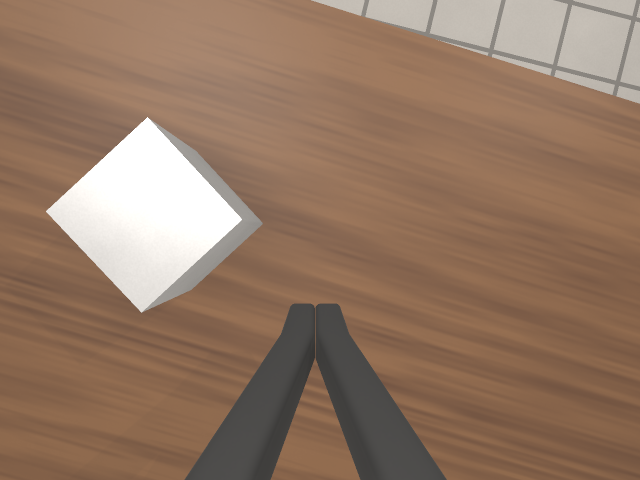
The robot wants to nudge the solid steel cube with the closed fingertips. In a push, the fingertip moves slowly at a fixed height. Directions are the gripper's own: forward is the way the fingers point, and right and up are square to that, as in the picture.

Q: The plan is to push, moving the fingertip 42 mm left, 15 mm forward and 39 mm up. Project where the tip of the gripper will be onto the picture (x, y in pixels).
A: (201, 205)

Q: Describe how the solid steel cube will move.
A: It slides, and turns counterclockwise by about 25° (seen from above).
